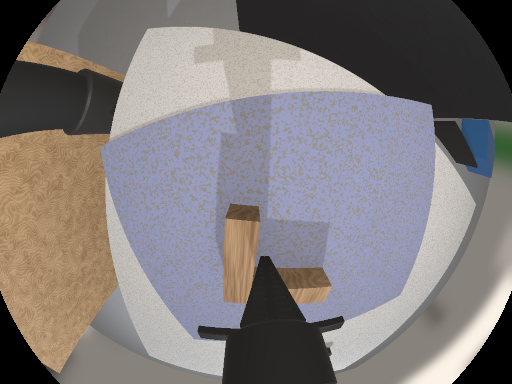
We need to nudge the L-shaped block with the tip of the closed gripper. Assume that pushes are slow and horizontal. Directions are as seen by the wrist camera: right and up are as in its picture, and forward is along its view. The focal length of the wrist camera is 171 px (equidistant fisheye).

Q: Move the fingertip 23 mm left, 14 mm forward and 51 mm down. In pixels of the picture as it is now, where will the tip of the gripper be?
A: (243, 291)

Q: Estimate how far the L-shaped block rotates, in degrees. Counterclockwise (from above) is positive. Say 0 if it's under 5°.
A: 7
